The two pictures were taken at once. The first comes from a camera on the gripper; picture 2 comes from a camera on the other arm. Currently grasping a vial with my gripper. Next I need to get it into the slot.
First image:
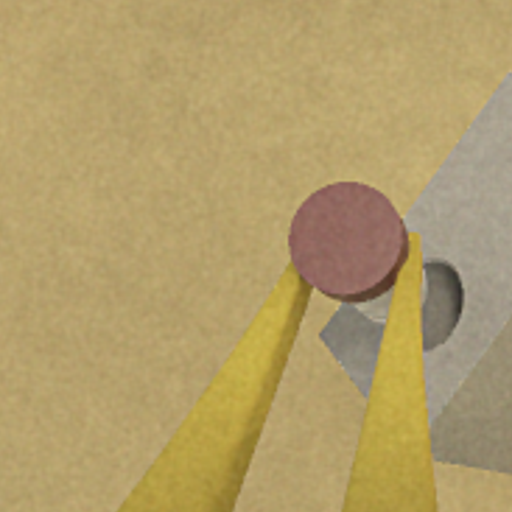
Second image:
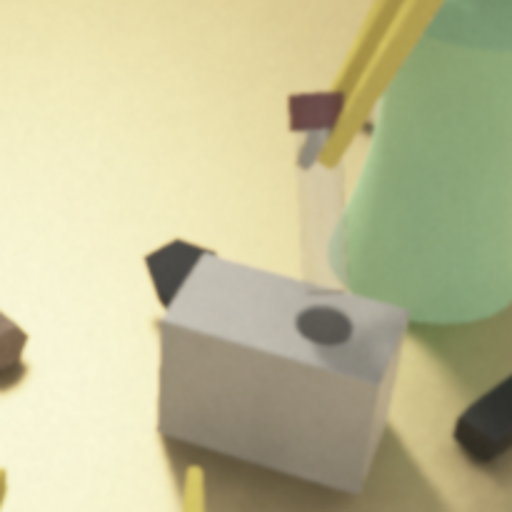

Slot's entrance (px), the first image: [426, 304]
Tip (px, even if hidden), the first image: [392, 288]
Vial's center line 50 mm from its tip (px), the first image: [346, 238]
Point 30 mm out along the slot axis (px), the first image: [302, 265]
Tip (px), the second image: [326, 292]
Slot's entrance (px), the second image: [325, 324]
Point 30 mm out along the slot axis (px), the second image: [339, 232]
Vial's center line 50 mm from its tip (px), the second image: [315, 96]
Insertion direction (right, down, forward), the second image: [-0.09, 0.78, 0.62]
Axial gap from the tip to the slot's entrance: 1.02 cm
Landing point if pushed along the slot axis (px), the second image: [321, 322]
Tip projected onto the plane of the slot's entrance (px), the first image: [431, 300]

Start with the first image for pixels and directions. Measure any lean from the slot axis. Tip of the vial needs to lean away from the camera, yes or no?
No

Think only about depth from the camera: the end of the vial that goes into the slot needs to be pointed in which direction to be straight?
Toward the camera
